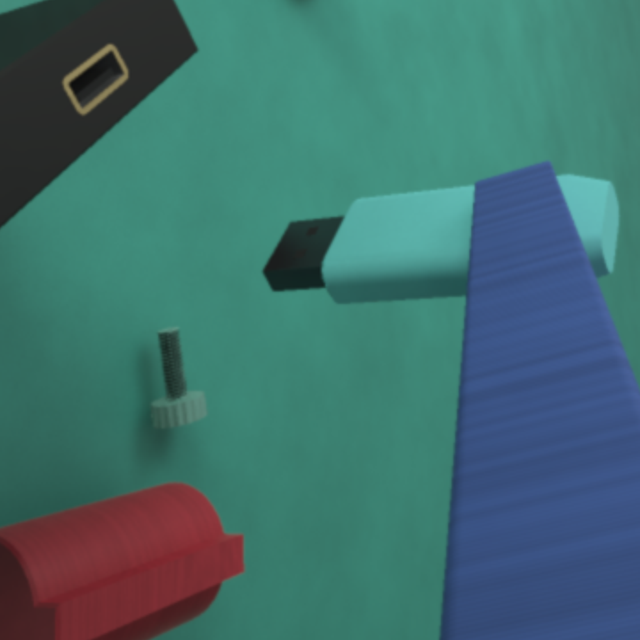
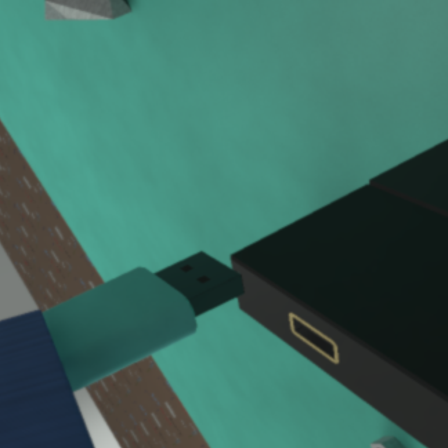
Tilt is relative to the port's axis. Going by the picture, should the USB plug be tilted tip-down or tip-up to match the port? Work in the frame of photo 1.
tip-down
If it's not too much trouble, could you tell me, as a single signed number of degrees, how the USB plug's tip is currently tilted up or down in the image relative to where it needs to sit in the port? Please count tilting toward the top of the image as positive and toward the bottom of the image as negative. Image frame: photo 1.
+2°
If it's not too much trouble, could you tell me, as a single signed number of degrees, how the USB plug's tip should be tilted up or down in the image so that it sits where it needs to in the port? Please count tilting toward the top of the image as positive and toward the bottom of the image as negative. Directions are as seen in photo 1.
-2°
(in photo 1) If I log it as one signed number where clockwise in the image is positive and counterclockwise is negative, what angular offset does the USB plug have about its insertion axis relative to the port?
-4°
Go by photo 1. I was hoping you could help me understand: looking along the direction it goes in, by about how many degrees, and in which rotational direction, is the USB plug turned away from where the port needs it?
4° counterclockwise
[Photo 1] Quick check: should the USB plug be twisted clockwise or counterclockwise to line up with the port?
clockwise
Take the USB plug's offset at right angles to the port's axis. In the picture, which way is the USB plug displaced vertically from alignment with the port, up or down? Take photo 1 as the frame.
Down
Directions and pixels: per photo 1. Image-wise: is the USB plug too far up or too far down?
Too far down
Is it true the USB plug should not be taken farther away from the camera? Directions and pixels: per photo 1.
Yes
